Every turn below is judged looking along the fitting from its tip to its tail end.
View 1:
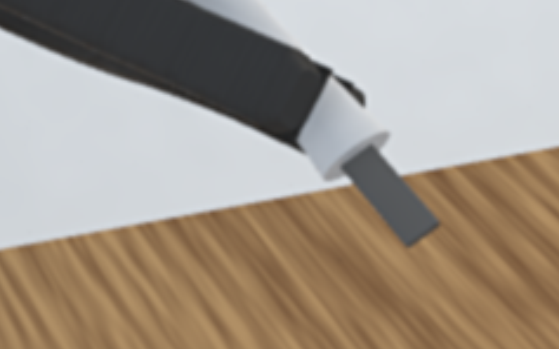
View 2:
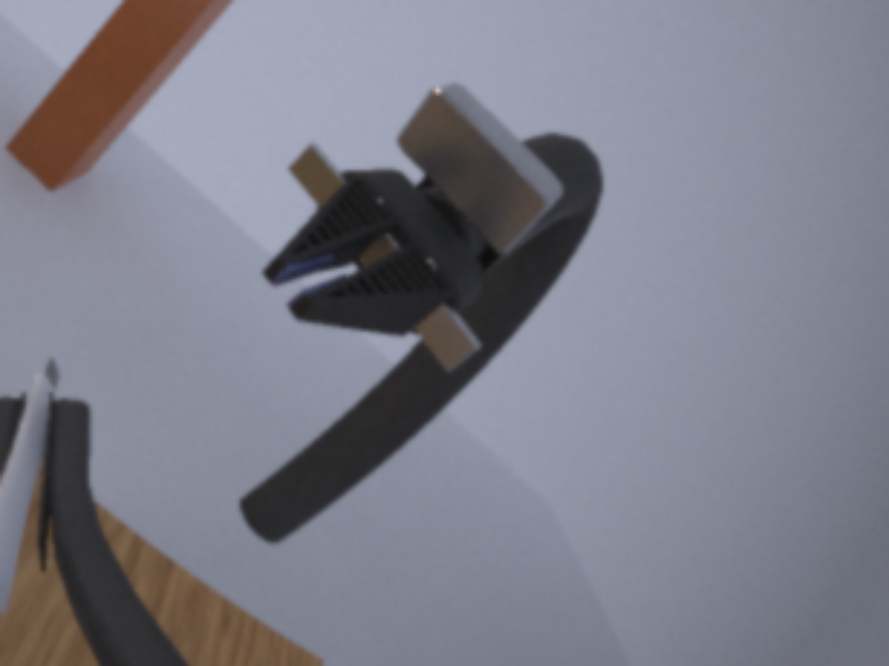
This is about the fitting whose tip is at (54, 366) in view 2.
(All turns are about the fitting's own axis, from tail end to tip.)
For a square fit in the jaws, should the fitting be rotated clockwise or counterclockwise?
Counterclockwise
